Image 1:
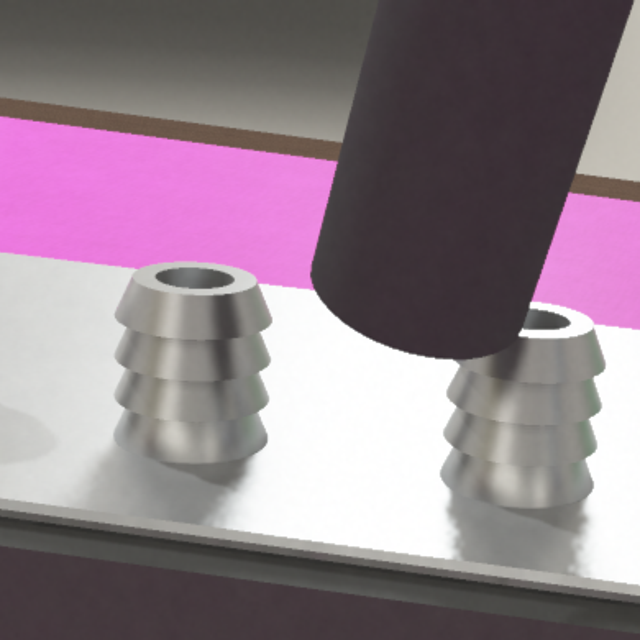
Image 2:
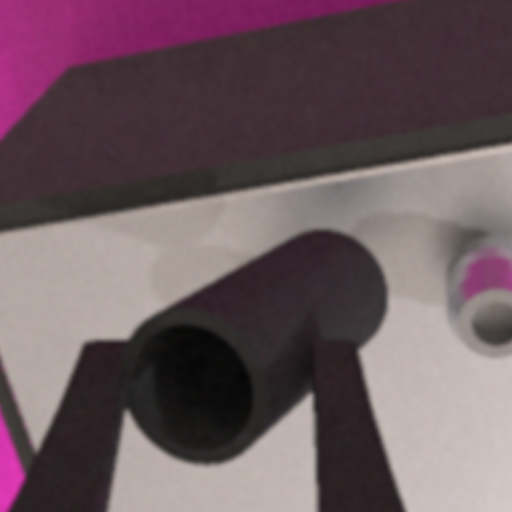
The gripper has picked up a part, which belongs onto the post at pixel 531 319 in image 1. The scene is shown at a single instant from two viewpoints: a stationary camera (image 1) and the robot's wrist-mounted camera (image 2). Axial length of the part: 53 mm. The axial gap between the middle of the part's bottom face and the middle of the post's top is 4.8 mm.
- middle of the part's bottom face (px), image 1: [417, 296]
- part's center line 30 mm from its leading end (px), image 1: [496, 32]
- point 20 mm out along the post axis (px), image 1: [547, 138]
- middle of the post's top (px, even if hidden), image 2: [287, 354]
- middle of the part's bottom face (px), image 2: [326, 292]
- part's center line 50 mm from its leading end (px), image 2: [201, 381]
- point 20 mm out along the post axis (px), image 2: [275, 411]
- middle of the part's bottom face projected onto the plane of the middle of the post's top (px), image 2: [329, 280]
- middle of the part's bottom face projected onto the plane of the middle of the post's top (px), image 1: [414, 341]
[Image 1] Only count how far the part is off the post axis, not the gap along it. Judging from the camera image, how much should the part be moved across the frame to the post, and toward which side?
12.3 mm toward the right
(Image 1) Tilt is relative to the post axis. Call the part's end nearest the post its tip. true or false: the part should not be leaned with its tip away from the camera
true
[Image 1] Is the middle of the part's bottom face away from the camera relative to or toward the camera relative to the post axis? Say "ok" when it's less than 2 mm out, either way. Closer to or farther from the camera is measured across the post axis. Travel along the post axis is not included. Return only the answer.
toward
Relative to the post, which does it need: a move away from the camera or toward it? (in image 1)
away
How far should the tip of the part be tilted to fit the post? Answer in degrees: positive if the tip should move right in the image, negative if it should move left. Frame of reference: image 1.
+11°
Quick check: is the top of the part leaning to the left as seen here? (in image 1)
No.
